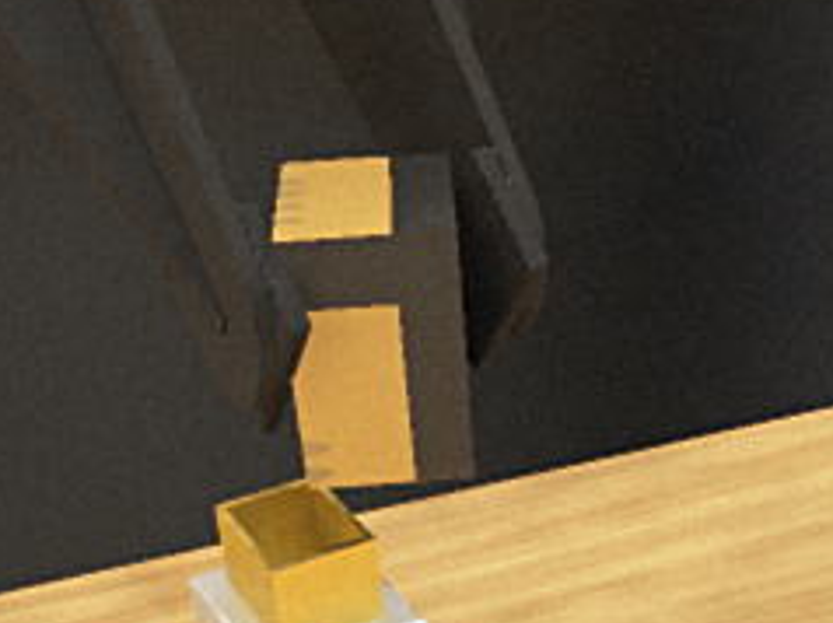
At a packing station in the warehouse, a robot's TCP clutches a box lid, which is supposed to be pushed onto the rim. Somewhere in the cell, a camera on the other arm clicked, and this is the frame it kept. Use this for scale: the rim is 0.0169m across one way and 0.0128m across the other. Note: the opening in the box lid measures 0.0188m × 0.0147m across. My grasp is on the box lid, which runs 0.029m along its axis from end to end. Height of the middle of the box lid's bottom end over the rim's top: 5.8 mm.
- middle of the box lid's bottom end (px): [391, 435]
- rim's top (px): [294, 521]
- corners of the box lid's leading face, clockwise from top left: [314, 396], [465, 385], [474, 478], [308, 490]
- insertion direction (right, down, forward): [0.03, 0.79, 0.61]
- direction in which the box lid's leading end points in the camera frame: [0.04, 0.78, 0.62]
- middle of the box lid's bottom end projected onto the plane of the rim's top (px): [395, 479]
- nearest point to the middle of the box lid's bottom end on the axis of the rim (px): [287, 477]
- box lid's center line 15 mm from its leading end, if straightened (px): [379, 315]
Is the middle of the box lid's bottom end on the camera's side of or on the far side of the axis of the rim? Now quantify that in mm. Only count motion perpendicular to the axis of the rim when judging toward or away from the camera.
7 mm to the far side
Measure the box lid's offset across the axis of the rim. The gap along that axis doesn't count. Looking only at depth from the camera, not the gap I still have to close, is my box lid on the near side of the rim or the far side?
It's on the far side.
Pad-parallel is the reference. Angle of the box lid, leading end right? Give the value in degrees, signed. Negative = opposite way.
1
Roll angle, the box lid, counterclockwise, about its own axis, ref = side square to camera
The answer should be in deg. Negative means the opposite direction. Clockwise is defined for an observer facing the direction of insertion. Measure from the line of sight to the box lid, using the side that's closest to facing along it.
-2
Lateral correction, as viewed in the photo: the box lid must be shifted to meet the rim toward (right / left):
Left
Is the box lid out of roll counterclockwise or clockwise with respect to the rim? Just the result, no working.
clockwise
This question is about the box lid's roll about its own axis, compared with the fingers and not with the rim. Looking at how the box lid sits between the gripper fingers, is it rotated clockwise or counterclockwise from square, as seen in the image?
Clockwise
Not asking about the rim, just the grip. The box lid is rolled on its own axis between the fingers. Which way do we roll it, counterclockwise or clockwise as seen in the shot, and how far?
Counterclockwise, 26°
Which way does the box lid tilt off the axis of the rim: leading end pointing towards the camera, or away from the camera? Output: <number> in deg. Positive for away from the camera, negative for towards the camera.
0
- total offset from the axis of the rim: 14 mm
